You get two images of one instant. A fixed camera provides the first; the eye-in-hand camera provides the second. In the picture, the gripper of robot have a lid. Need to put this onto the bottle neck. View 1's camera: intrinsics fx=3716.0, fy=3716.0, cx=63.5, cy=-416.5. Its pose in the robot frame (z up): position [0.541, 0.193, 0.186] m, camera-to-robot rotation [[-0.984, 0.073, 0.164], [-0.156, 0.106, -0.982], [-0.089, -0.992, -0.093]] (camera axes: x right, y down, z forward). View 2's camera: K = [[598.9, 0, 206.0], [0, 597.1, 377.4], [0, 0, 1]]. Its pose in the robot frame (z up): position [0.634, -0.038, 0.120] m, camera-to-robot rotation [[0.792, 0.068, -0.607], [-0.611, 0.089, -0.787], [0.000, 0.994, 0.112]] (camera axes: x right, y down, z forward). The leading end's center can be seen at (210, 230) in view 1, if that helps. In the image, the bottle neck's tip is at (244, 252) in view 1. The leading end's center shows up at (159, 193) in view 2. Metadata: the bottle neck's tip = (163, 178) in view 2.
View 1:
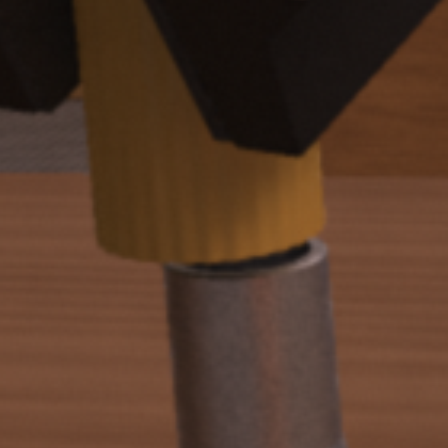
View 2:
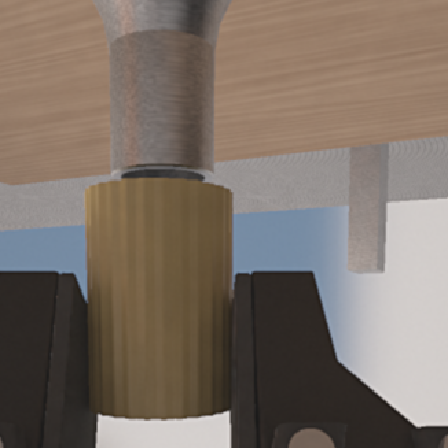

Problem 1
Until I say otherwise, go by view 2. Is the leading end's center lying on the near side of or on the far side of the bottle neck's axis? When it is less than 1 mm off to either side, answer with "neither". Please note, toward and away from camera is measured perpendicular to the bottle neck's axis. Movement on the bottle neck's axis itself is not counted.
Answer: Near side
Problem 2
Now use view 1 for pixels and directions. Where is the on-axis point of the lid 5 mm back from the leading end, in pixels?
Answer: (205, 170)
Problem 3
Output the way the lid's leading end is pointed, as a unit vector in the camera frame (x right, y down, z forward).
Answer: [0.09, 0.99, 0.09]
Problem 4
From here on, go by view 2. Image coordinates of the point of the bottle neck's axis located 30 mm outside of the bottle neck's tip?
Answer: (164, 403)
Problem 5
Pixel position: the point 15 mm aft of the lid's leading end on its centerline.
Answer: (160, 314)
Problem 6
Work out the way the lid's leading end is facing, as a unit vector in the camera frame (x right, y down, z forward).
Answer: [0.00, -0.99, -0.11]
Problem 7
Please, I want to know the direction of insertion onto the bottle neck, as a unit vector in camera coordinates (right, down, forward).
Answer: [0.00, -0.99, -0.11]
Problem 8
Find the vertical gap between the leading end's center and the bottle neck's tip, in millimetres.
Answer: 3 mm
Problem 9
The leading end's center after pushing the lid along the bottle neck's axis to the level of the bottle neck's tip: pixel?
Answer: (159, 171)
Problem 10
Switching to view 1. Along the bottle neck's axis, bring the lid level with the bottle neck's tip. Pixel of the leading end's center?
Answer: (213, 264)
